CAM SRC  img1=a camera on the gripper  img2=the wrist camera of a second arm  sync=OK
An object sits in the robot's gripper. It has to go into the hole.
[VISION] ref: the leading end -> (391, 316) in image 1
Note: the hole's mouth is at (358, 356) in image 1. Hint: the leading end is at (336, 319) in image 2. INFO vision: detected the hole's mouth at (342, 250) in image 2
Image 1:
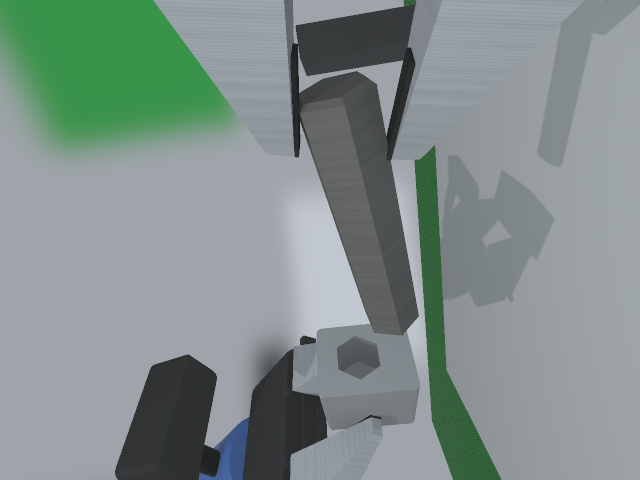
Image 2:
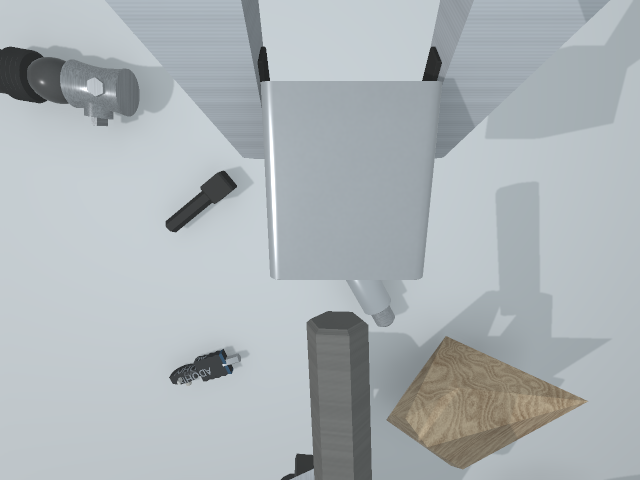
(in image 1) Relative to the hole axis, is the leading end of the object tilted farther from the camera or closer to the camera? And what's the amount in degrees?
closer, 1°
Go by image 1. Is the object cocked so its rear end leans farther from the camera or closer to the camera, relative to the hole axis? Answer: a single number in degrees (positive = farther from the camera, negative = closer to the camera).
+1
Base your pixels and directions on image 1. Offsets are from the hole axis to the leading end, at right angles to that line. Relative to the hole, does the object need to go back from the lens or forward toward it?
Forward toward the lens, 1.1 mm.
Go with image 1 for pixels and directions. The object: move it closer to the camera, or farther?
Closer
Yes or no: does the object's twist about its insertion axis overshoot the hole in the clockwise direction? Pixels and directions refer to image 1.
No
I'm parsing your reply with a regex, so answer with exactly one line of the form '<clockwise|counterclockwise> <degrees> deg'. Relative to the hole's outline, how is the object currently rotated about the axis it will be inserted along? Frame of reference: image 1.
counterclockwise 11 deg
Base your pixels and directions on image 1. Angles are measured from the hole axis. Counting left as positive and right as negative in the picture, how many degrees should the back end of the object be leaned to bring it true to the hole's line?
-9°
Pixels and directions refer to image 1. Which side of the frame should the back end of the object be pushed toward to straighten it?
Right
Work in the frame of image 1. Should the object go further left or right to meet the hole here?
left
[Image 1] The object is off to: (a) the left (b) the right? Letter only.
b
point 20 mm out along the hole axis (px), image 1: (355, 328)
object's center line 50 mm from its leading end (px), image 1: (360, 198)
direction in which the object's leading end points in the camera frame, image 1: [0.29, 0.73, 0.62]
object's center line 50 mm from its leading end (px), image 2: (342, 472)
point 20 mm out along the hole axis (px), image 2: (340, 326)
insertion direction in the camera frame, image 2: [0.00, -0.95, -0.31]
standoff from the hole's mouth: 25.8 mm
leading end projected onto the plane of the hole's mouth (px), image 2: (338, 234)
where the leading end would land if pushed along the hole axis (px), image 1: (391, 354)
